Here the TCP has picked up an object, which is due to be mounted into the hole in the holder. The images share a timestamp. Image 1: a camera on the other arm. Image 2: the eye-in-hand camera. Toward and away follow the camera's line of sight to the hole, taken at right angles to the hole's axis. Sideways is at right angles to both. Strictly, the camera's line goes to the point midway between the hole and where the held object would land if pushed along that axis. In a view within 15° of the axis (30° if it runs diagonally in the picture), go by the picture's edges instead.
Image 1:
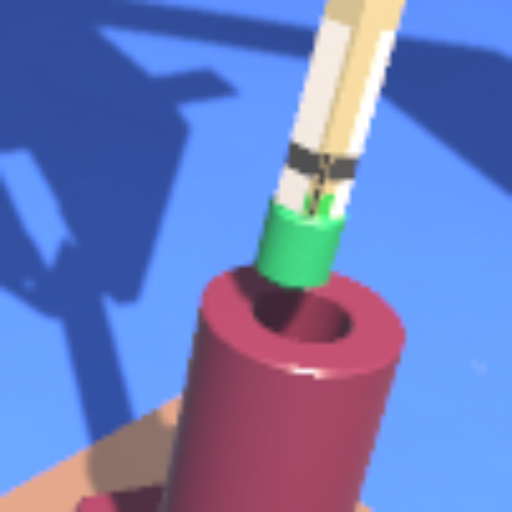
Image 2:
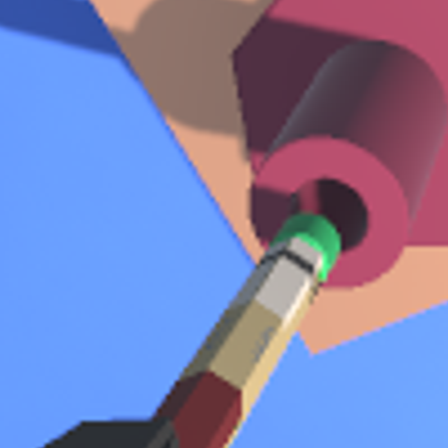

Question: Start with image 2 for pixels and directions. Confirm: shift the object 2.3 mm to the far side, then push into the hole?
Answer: No. That move goes the wrong way. Tilt the object's back end 2° right and 2° to the far side, pivoting on its leading end. Move the object 2.3 mm to the near side. Then guide it straight in.
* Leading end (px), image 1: (289, 275)
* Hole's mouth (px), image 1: (302, 313)
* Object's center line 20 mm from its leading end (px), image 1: (331, 124)
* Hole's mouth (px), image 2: (328, 216)
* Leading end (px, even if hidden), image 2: (311, 239)
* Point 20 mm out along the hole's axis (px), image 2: (300, 274)
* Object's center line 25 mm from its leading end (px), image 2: (269, 307)
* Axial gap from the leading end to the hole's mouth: 4.6 mm
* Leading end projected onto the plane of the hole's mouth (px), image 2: (317, 227)
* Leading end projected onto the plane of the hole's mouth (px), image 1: (282, 307)
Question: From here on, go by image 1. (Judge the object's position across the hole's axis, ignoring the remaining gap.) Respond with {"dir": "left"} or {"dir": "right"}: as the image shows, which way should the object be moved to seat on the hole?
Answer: {"dir": "right"}
